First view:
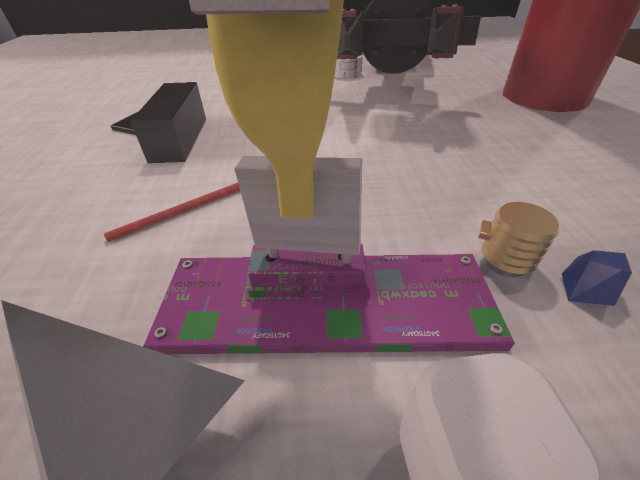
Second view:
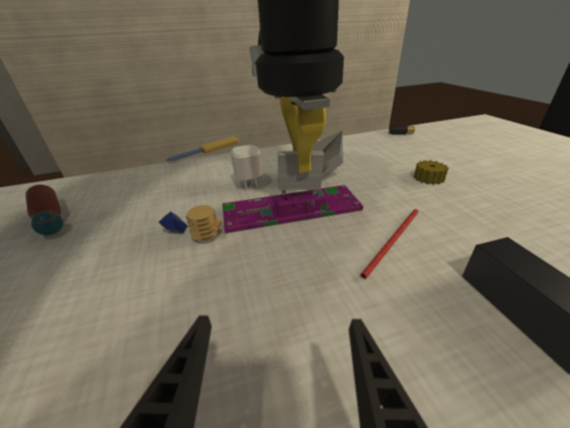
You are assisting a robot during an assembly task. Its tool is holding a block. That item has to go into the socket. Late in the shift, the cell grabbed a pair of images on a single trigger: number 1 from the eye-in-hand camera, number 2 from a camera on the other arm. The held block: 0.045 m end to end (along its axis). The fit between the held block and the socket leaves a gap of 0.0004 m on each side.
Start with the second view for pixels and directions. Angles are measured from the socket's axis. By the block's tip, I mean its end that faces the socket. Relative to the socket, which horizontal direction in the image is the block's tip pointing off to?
Left

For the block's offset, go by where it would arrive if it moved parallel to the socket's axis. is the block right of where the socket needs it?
no

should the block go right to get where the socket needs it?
yes

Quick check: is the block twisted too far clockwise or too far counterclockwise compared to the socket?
clockwise

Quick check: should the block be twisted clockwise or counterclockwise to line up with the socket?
counterclockwise

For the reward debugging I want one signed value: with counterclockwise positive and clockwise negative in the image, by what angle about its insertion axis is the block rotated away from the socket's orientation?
-9.8°

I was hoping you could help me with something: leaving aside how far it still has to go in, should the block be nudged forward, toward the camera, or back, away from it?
forward

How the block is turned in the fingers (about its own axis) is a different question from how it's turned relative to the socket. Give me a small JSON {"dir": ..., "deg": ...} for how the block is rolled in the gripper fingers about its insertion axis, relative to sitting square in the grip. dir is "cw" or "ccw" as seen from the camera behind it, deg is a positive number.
{"dir": "cw", "deg": 9.8}

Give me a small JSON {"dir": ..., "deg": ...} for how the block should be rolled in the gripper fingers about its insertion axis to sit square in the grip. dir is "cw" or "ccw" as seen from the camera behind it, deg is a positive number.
{"dir": "ccw", "deg": 9.8}

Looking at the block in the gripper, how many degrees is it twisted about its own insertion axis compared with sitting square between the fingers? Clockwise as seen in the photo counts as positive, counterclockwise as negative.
9.8°
